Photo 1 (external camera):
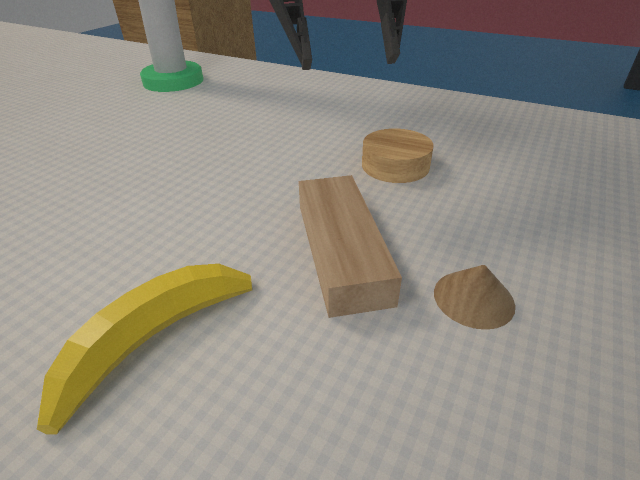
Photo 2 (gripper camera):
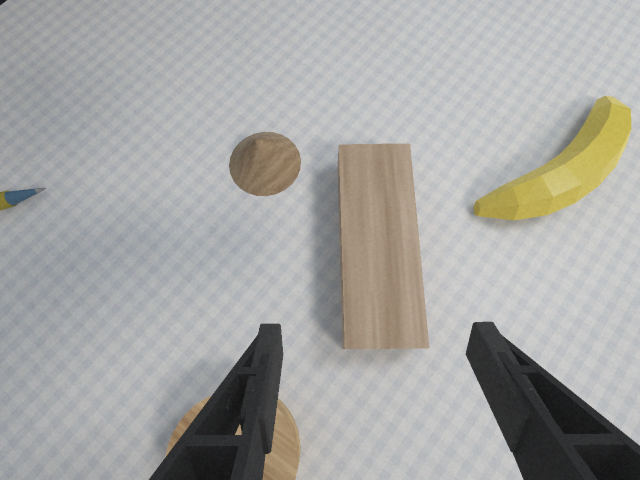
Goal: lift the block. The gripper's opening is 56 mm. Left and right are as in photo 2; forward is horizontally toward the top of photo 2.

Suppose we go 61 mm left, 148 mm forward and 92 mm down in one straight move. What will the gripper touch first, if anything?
Nothing
